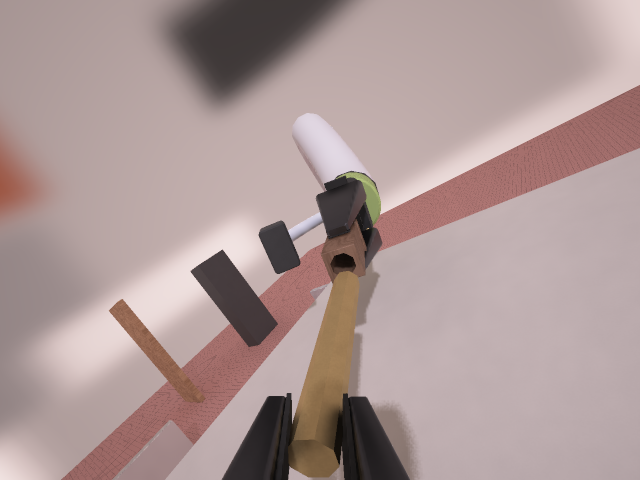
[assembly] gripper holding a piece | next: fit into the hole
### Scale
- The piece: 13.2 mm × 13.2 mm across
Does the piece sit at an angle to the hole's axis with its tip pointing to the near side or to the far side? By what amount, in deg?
2° to the near side
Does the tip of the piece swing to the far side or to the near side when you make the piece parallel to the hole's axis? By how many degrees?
2° to the far side
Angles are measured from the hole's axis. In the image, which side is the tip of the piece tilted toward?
Right
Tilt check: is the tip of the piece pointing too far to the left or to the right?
right
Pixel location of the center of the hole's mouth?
[343, 265]
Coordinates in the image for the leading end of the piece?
[346, 282]
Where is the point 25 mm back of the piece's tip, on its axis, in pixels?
[342, 306]
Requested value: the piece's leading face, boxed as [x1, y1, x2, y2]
[334, 270, 359, 293]
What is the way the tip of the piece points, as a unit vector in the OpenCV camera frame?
[0.17, -0.34, 0.93]
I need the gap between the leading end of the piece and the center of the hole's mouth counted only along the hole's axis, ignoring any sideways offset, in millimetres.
23
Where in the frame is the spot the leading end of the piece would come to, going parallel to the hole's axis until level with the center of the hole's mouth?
[348, 266]
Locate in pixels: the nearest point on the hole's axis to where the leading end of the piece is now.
[341, 280]
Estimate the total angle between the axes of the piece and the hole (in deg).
3
